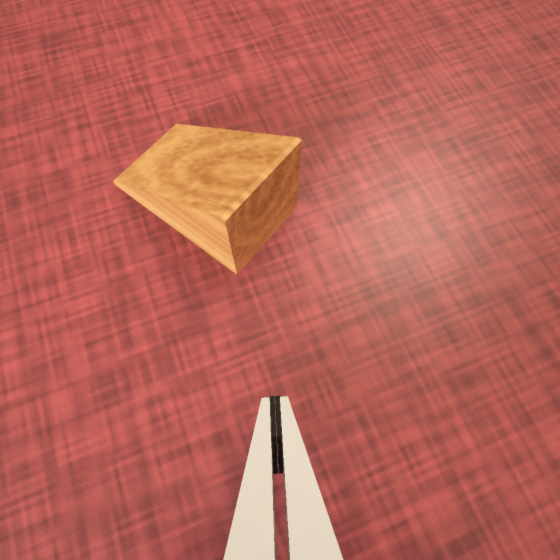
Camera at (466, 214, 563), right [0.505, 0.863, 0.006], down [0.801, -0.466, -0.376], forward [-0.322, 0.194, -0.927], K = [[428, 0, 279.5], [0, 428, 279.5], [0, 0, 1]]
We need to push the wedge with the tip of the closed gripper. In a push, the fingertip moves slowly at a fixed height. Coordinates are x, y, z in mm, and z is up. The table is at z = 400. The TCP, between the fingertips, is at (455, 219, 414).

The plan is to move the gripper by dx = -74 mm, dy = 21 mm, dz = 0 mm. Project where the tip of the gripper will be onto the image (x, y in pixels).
(228, 219)

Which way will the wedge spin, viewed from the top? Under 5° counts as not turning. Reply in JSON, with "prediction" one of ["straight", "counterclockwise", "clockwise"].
{"prediction": "straight"}
